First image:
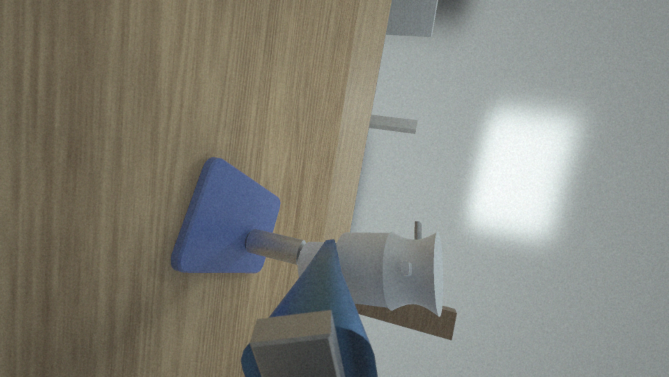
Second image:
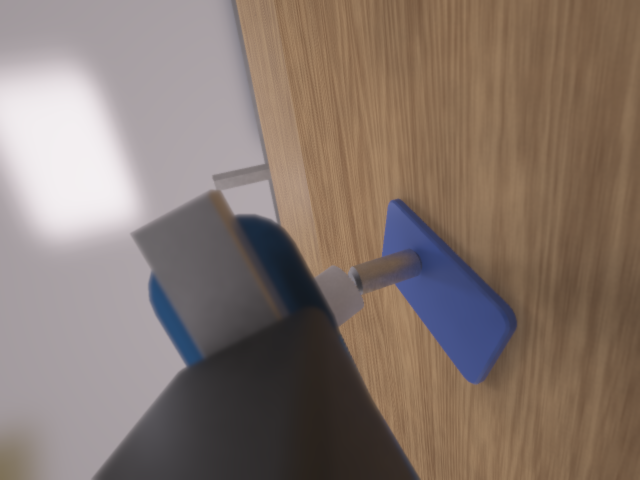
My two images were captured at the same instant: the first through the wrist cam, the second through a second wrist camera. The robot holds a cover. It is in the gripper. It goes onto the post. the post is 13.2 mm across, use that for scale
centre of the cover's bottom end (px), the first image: (308, 263)
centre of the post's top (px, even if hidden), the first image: (304, 253)
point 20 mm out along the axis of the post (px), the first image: (341, 262)
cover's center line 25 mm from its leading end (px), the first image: (355, 266)
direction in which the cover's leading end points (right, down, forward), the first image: [-0.90, 0.05, 0.42]
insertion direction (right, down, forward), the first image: [-0.96, -0.18, 0.23]
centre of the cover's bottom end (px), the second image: (346, 286)
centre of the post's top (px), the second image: (352, 282)
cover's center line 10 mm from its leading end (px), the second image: (328, 300)
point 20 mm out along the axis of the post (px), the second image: (309, 296)
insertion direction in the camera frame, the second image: [0.93, -0.27, 0.25]
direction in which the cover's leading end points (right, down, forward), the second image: [0.79, -0.53, 0.31]
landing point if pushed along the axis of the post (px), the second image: (357, 283)
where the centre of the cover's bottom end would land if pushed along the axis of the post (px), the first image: (300, 261)

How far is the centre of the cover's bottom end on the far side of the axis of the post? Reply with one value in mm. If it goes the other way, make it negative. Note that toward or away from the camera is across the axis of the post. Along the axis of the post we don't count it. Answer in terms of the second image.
-6

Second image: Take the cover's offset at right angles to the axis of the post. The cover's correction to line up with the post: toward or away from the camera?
Away

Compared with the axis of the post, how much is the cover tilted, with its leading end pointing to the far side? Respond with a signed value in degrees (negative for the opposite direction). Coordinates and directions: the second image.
1.8

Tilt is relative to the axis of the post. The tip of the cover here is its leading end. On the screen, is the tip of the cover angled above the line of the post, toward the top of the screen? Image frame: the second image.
Yes

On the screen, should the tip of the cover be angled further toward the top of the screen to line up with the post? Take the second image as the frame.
No

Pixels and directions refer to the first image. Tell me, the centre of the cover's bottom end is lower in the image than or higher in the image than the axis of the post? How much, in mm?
lower, 4 mm

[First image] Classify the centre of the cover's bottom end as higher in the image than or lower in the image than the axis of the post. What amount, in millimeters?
lower, 4 mm
